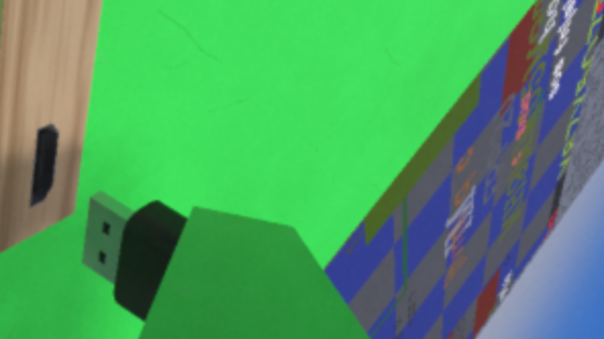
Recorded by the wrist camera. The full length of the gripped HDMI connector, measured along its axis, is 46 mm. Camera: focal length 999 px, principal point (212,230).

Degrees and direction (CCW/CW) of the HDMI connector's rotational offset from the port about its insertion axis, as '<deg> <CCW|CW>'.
4 CCW
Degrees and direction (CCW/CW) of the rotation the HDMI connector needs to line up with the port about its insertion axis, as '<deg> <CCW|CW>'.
4 CW
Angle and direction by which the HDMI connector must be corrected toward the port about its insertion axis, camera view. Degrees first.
4° clockwise
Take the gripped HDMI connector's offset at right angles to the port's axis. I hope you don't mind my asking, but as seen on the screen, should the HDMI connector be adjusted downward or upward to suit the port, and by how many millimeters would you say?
Upward, 4.6 mm
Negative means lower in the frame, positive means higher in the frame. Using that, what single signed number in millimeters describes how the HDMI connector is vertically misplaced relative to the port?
-4.6 mm
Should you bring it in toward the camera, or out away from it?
In toward the camera
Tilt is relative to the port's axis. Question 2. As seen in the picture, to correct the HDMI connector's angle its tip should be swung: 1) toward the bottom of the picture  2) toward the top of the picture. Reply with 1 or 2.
1
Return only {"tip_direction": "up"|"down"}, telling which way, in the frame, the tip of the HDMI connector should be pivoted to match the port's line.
{"tip_direction": "down"}
